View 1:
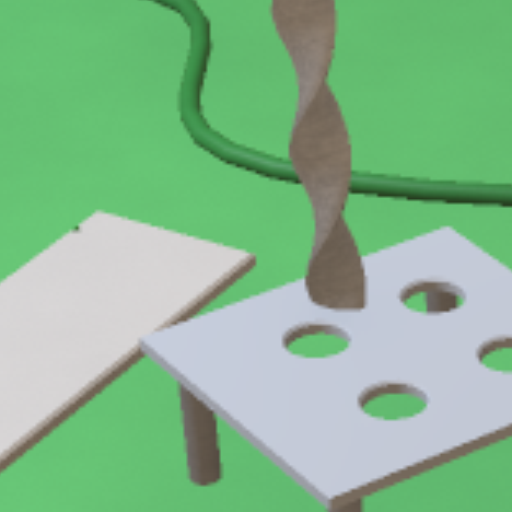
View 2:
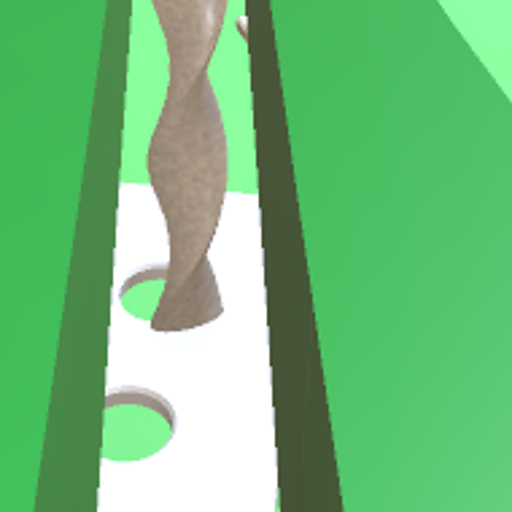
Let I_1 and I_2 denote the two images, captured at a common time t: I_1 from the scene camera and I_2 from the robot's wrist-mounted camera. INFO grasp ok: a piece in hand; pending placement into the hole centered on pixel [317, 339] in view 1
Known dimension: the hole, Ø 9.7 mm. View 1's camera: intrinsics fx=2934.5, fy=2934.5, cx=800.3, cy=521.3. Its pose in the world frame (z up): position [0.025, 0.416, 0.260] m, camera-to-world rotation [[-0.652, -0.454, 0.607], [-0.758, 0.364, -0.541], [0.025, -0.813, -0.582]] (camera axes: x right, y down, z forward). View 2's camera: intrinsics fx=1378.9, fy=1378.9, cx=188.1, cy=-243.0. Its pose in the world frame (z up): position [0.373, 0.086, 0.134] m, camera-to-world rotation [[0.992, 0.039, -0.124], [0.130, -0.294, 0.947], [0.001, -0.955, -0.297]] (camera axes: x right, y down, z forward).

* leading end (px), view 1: (338, 302)
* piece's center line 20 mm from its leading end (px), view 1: (324, 188)
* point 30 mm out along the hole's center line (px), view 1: (302, 162)
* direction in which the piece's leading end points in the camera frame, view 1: [0.00, 0.80, 0.61]
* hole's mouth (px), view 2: (159, 291)
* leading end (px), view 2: (187, 317)
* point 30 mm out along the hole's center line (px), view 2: (158, 68)
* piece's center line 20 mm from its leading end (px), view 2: (187, 161)
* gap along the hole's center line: 0.20 cm
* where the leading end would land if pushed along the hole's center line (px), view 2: (186, 332)
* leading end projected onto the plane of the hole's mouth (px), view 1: (338, 313)
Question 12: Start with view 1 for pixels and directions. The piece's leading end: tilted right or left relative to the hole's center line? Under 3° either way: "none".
none
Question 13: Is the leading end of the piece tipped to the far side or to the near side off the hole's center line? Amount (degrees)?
far side, 1°
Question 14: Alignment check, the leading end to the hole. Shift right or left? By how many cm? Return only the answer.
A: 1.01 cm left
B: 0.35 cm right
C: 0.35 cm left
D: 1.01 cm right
C
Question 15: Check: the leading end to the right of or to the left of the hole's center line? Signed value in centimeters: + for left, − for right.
-0.35
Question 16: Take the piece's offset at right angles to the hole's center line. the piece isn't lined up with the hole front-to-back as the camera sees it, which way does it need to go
forward, toward the camera
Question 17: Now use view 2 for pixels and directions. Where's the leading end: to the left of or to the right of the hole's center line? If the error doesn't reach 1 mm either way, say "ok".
right
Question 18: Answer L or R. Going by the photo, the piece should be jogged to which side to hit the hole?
L
